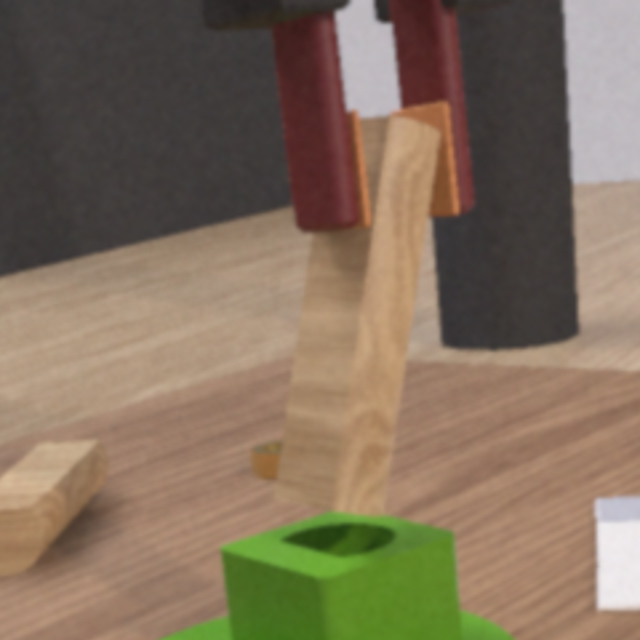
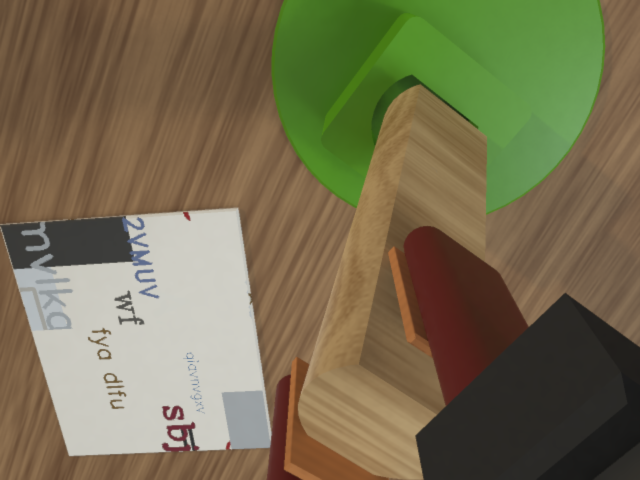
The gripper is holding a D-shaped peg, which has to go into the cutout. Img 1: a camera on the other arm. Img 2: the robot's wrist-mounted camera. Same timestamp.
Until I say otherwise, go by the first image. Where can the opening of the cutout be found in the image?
(336, 540)

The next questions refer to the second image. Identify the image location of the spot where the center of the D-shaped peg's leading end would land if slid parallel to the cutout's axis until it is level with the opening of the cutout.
(430, 125)

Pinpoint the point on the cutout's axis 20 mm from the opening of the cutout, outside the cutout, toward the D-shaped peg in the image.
(435, 147)

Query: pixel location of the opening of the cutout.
(424, 126)

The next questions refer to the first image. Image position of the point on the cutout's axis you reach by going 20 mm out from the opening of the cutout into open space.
(327, 444)

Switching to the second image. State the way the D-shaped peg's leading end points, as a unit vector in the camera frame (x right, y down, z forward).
[0.21, -0.60, 0.77]

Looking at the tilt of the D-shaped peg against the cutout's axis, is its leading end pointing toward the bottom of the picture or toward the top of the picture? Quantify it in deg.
16.1° up

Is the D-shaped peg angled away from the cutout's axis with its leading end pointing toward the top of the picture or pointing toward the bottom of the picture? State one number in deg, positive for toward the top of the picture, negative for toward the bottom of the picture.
16.1

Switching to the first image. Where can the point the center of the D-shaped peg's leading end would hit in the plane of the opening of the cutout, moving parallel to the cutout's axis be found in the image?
(330, 540)

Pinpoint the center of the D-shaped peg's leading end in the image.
(326, 507)

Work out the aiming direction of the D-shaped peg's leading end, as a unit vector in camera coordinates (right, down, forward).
[-0.15, 0.99, 0.08]

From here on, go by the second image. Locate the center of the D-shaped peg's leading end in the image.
(434, 131)

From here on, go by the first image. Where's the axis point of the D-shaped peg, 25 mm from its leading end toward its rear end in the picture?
(345, 384)

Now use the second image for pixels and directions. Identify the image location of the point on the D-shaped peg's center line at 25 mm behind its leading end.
(424, 195)

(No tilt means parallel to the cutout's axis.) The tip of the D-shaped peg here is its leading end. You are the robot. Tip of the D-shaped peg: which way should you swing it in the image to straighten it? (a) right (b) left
b

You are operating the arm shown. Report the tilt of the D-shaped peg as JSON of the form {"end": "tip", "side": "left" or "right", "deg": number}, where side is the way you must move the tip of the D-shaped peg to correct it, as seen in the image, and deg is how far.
{"end": "tip", "side": "left", "deg": 10.0}

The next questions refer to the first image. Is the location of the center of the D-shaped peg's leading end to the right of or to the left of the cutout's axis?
left
